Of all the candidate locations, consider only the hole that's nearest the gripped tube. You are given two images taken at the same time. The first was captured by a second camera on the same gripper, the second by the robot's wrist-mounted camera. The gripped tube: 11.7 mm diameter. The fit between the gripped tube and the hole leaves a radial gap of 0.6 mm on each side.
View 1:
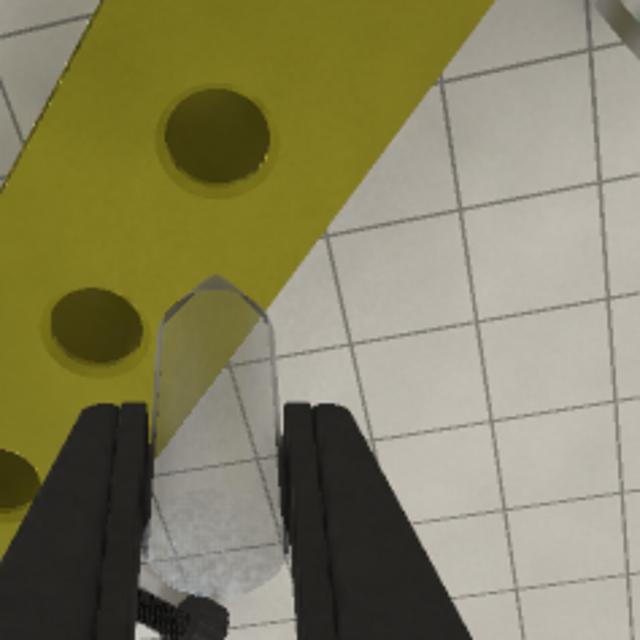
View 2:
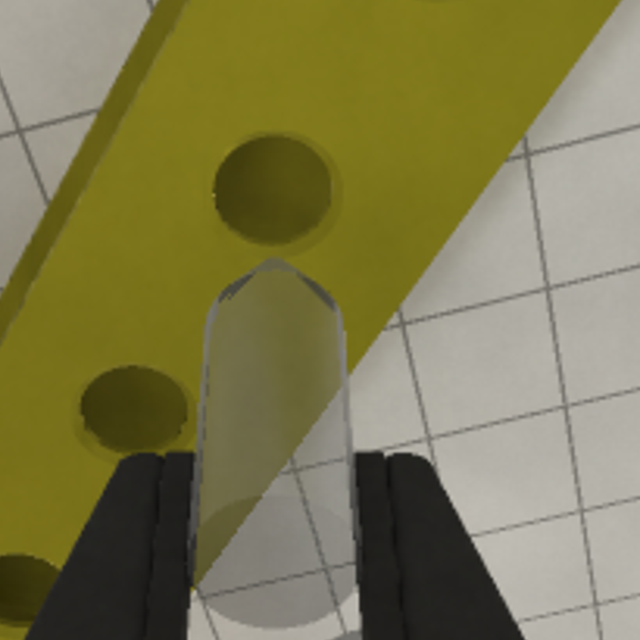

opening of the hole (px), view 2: x=273, y=196
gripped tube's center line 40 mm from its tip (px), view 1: x=215, y=542
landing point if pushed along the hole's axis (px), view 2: x=260, y=153
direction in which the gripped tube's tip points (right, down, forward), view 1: [0.00, -0.59, 0.81]
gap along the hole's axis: 25.9 mm
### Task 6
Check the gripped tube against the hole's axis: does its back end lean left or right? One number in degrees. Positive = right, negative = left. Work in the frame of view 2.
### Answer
-3
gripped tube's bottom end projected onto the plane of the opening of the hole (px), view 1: x=227, y=181
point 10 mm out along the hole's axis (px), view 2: x=278, y=239
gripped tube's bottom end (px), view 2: x=274, y=271
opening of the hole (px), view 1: x=217, y=143
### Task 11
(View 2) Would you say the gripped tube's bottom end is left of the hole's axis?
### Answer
yes
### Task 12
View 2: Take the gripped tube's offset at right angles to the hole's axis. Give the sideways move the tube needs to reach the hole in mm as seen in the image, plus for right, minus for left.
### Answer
+0.7 mm
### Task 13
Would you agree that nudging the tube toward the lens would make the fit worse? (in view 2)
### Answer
Yes
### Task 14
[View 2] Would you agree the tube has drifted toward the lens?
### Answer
Yes
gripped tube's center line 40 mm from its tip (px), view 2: x=274, y=561
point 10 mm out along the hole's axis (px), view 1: x=212, y=178
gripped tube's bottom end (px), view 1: x=215, y=286
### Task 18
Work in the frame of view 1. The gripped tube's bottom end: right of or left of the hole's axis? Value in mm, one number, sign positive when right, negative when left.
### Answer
1.8
